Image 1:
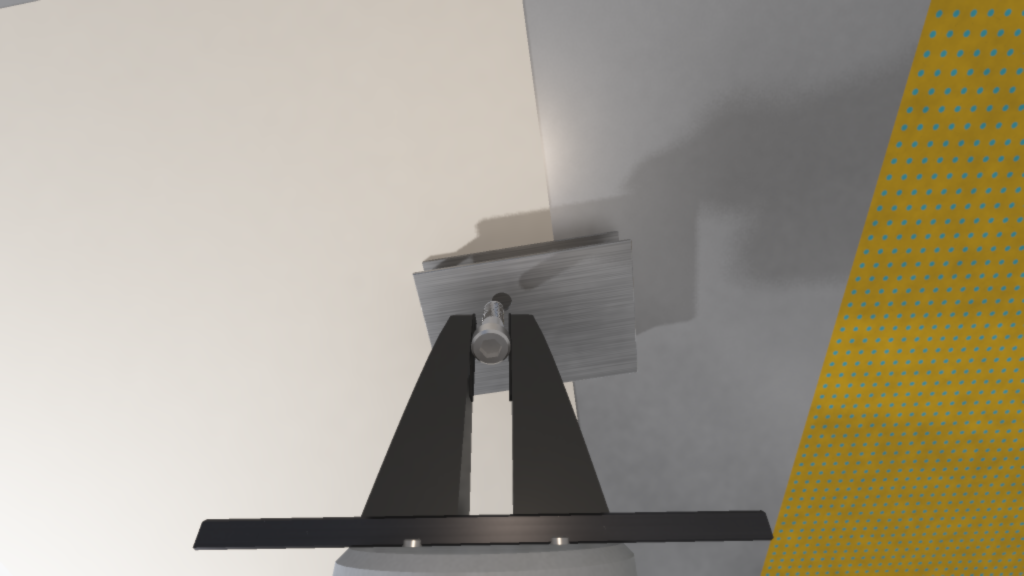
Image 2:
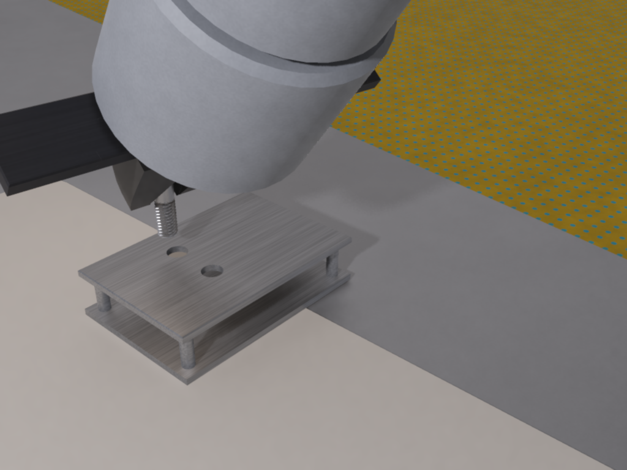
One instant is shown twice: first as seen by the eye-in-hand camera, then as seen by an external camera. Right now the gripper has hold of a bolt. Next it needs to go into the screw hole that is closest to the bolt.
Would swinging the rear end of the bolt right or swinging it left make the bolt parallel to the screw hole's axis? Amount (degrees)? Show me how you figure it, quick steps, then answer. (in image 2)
Leading end at [168, 233]
10 mm back along its center line: [165, 210]
If it were straight, that would be at [165, 210]
The difference has a component of 0.0 px left
At about 2.69 px/mm, that's 0.0 / 2.69 = 0.0 mm
Its rear end leans asin(0.0 / 10) = 0° that way
So: 0°

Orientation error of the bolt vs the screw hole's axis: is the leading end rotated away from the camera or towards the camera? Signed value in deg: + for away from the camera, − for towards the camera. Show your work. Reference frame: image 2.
If it were straight, the bolt would be seen about 60° from end-on
It's seen about 60° from end-on
Its rear end leans 60 - 60 = 0°
So: 0
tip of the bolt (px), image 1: [493, 309]
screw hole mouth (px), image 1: [501, 302]
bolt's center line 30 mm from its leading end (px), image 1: [490, 346]
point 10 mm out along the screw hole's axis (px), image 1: [501, 311]
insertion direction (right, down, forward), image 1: [-0.02, -0.33, 0.94]
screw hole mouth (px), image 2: [177, 251]
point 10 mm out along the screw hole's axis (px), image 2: [175, 229]
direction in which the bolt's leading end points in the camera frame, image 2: [0.00, 0.86, 0.51]
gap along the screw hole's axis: 9.3 mm
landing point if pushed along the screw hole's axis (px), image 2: [170, 253]
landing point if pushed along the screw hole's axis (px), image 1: [494, 301]

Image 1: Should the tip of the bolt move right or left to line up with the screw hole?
right

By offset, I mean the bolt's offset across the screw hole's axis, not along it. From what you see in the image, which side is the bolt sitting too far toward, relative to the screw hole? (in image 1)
The left
